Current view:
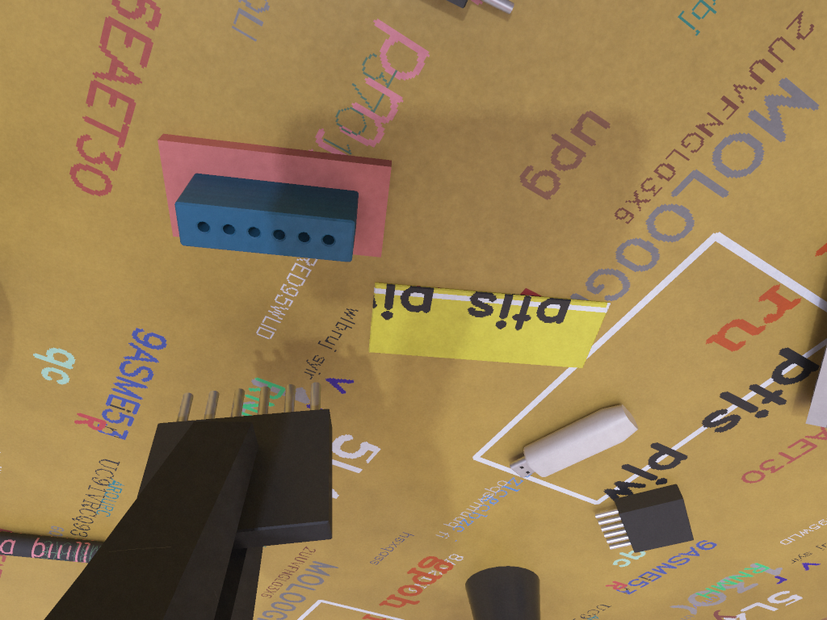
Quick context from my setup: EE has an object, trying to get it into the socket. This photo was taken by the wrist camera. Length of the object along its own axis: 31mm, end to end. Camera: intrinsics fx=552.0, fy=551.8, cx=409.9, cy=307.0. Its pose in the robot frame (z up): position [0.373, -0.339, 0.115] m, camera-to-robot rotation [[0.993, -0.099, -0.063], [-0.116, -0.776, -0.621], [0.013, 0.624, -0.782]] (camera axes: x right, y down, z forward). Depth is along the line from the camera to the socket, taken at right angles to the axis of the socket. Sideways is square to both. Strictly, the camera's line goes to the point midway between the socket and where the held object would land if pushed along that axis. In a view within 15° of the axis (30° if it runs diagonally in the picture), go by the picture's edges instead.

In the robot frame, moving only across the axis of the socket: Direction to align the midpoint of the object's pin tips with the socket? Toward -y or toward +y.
+y
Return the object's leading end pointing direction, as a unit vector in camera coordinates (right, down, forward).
[-0.10, -0.67, 0.74]
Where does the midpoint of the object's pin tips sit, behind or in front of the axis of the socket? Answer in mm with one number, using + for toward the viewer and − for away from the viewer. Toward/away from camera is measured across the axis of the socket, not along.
-22.9
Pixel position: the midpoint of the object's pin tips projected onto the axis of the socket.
(243, 297)
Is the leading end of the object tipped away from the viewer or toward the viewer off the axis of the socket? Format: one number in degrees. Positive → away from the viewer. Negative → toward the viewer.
-1
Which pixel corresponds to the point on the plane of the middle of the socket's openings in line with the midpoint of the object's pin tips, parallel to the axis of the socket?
(271, 322)
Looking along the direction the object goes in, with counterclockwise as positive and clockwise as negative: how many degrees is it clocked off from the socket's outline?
8°
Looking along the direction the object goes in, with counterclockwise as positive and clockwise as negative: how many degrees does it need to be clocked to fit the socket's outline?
-8°
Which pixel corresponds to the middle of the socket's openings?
(266, 234)
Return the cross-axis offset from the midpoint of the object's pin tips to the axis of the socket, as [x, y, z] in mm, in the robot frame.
[5.3, 23.3, 0.0]
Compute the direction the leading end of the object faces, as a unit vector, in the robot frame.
[-0.08, 0.07, -0.99]
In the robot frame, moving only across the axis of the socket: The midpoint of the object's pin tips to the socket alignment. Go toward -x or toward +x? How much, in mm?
5.3 mm +x
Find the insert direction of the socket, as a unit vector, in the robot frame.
[0.00, 0.00, -1.00]
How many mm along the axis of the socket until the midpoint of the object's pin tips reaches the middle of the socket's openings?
21.3 mm
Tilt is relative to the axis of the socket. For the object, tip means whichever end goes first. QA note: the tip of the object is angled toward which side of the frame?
Left
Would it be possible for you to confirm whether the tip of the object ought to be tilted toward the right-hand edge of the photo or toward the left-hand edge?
It ought to be tilted toward the right-hand edge.
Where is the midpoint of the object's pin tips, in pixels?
(252, 390)
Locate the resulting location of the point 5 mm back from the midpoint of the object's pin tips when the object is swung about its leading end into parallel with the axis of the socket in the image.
(247, 409)
